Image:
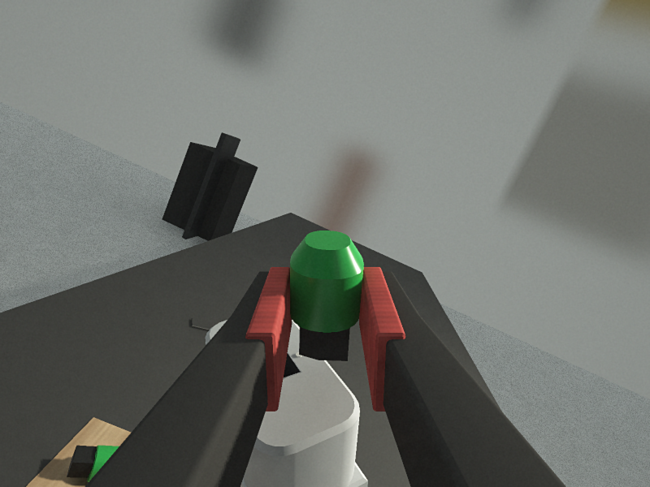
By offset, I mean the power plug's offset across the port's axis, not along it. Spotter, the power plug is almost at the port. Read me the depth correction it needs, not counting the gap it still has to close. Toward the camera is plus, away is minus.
-2 mm

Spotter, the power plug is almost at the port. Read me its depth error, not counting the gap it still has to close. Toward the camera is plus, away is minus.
+2 mm

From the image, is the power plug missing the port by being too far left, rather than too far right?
No

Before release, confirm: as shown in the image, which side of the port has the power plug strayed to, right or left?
Right

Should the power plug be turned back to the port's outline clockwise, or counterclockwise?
counterclockwise
